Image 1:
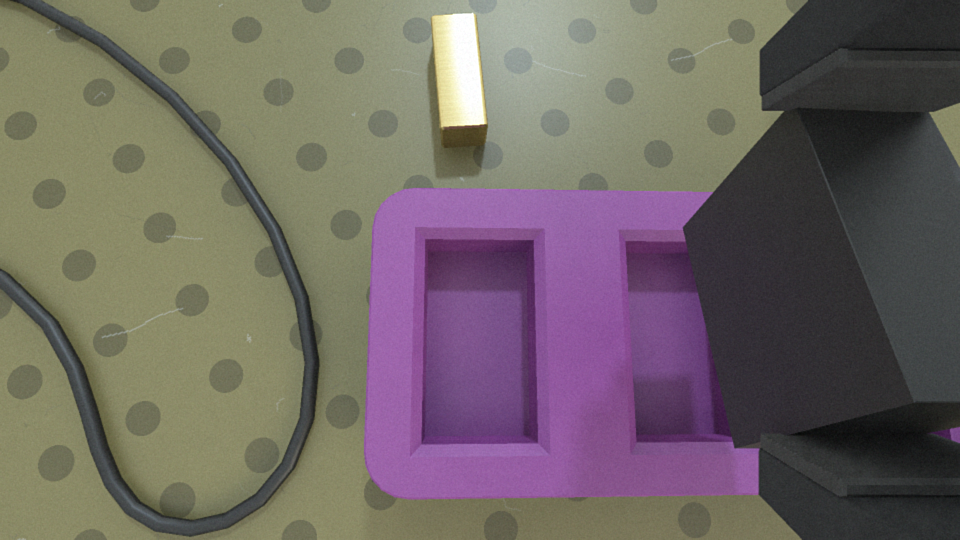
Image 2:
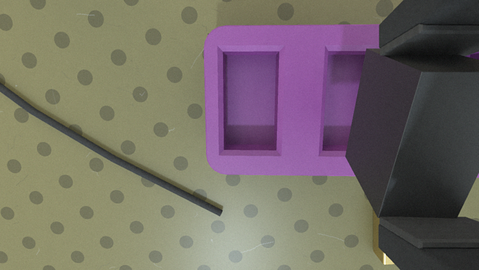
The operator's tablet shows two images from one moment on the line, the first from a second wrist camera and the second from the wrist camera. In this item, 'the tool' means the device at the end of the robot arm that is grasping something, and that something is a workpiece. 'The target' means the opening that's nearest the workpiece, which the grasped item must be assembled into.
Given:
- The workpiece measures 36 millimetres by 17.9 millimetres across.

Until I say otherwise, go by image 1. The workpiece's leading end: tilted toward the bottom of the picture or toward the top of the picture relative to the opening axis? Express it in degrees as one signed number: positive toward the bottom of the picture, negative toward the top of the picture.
16
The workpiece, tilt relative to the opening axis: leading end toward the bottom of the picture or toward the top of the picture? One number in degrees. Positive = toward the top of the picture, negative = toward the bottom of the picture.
-16
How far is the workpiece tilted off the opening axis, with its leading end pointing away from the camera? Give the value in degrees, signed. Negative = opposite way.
-6
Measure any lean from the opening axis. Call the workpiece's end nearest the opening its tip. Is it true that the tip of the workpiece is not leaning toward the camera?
No
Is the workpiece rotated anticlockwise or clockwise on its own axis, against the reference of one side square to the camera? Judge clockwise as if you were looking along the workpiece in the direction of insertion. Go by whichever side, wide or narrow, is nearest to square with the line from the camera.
Clockwise
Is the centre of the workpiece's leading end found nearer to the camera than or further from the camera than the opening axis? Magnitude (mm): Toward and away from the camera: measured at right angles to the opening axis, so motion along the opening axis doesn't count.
0.5 mm further
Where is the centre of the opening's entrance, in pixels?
[689, 337]
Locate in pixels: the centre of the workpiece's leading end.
[759, 327]
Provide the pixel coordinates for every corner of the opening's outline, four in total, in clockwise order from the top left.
[628, 238], [735, 239], [754, 443], [640, 444]
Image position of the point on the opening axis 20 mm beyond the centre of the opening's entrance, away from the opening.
[744, 331]
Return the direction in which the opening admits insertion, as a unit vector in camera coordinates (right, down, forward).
[-0.05, 0.18, 0.98]
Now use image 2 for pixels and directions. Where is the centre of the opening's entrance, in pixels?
[355, 103]
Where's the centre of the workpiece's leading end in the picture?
[383, 108]
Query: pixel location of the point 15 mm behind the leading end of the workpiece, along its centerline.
[407, 128]
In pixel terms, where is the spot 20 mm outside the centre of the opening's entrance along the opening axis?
[380, 106]
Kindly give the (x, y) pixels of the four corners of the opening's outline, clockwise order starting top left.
[329, 50], [388, 50], [378, 152], [323, 151]
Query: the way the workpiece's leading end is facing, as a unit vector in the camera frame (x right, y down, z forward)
[0.09, -0.45, 0.89]
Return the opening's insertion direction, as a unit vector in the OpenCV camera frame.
[0.03, -0.18, 0.98]
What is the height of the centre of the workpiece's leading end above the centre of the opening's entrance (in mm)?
23.3
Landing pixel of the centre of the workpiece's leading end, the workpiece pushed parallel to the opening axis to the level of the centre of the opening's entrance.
[353, 103]
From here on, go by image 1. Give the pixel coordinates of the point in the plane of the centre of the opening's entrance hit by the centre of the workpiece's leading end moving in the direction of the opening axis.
[691, 336]
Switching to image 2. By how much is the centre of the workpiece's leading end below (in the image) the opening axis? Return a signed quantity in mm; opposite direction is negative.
0.4
